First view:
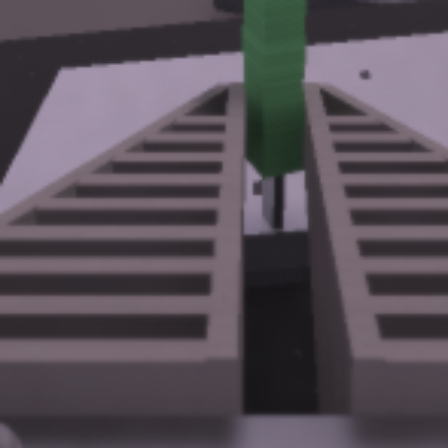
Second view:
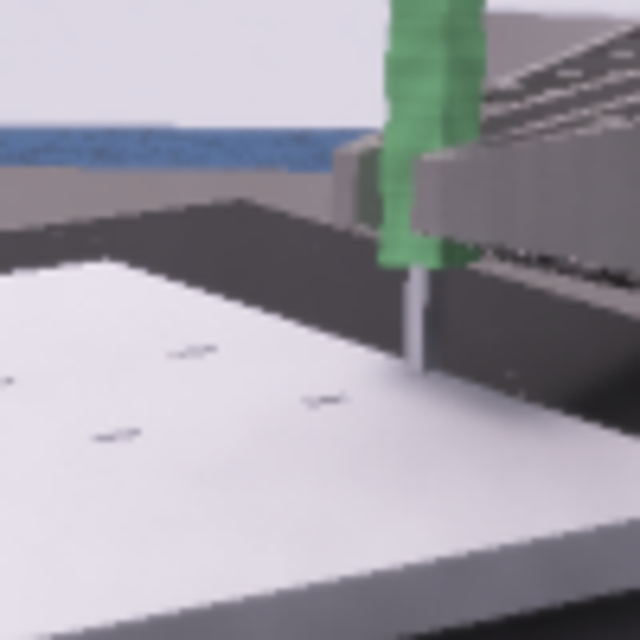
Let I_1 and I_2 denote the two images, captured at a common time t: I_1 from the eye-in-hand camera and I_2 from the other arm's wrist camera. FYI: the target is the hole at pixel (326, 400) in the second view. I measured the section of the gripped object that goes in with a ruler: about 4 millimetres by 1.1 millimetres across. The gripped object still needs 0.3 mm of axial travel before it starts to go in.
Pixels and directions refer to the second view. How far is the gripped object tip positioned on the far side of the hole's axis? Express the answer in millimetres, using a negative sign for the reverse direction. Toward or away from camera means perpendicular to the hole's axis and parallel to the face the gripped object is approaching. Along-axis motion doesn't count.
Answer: 7.6

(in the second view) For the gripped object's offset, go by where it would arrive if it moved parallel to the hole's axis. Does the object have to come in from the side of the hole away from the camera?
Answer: Yes

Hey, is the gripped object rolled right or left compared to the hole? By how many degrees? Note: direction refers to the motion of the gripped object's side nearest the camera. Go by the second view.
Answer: Unclear from this view: probably between 15° right and 43° right. I'd look again from closer, or from another side.

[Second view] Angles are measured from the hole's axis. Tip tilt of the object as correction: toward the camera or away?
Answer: As correction, the tip should be tilted 7° away from the camera.

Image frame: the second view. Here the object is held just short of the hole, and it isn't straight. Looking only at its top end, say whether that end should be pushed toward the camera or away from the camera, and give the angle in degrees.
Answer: Toward the camera, 7°
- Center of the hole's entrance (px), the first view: [258, 187]
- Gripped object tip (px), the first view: [272, 223]
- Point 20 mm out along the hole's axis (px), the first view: [241, 37]
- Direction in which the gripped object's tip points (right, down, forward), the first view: [0.00, 0.93, 0.36]
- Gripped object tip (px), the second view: [425, 371]
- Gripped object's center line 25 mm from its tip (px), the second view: [436, 27]
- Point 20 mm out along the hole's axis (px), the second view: [333, 124]
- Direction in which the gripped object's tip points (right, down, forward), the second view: [-0.01, 0.98, 0.21]
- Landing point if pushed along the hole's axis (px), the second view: [425, 376]
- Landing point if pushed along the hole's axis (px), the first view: [272, 225]
